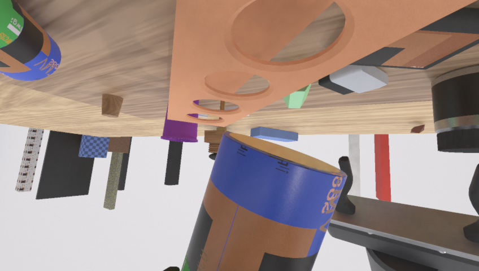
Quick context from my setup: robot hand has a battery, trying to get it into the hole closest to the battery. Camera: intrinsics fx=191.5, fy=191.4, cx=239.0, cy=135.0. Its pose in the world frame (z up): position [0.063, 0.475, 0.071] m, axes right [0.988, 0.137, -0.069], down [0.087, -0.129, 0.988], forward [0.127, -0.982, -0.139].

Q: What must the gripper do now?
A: Tilt the battery's rear end 16 deg right and 10 deg toward the camera, pivoting on its tip. Move the battery 2.5 mm away from the camera. Then slide it straight in.
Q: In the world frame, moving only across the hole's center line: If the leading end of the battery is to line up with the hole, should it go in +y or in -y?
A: -y
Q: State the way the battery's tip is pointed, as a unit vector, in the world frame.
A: [0.20, 0.25, -0.95]
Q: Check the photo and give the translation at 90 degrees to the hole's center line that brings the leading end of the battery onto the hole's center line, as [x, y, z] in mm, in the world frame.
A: [0.4, -2.5, 0.0]
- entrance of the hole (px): (284, 43)
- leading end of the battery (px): (281, 149)
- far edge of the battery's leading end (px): (283, 146)
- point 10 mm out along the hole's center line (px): (282, 74)
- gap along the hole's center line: 33.1 mm
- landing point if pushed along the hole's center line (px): (285, 38)
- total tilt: 19 deg
